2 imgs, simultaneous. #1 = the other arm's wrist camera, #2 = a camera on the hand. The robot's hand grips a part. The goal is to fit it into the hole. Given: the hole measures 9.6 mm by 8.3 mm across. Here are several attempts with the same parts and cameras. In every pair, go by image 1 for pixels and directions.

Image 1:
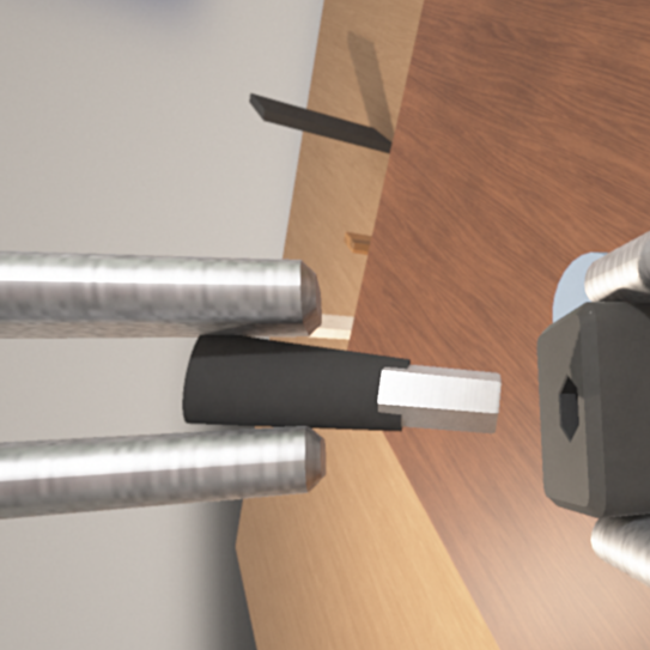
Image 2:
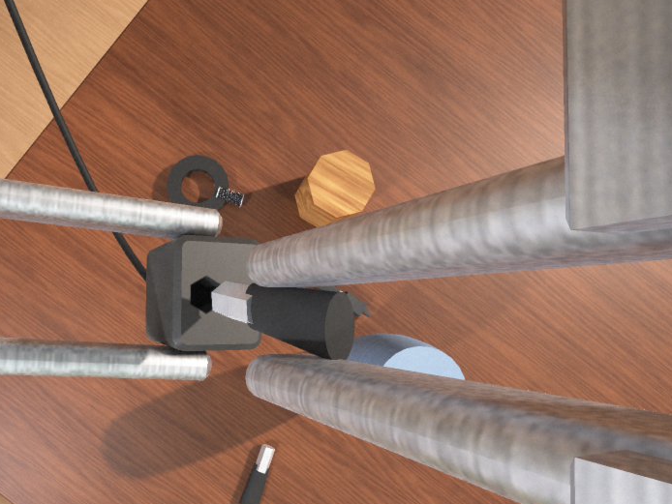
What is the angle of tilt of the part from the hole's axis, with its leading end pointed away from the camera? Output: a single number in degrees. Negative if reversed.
-10

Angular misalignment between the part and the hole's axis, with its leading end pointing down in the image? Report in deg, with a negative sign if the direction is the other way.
7

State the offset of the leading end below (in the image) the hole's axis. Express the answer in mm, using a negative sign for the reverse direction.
-1.0

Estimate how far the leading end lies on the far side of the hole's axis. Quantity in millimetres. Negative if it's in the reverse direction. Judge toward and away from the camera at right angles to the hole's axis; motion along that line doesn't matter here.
1.5

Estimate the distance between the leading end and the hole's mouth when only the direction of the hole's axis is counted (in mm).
10.1 mm

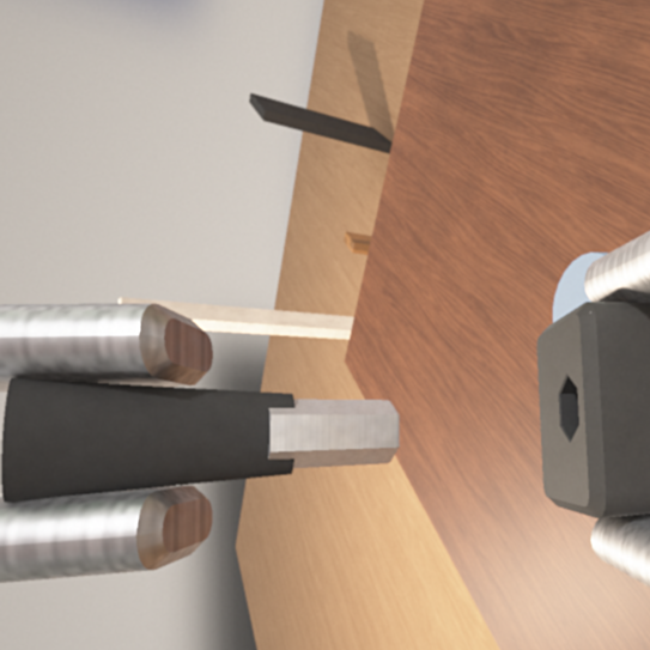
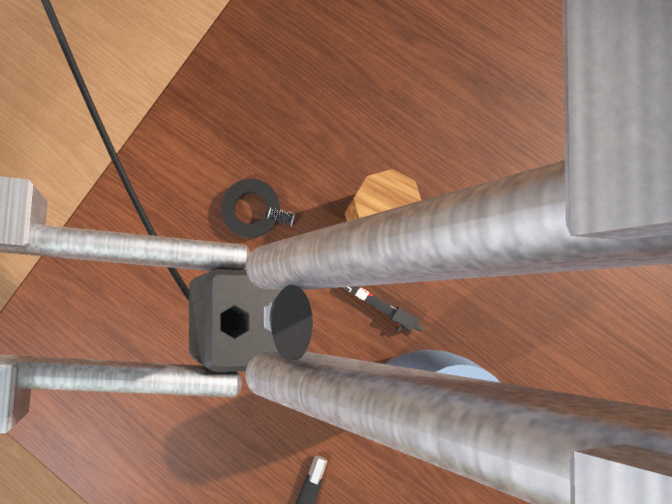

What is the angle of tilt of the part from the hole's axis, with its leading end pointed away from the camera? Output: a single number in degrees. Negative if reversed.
15

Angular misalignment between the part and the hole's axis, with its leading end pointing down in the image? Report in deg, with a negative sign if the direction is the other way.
2

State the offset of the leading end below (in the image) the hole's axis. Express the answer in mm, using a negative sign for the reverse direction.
2.3

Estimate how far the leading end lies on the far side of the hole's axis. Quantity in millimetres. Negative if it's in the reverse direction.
5.3

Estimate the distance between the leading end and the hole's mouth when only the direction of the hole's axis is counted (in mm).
24.7 mm
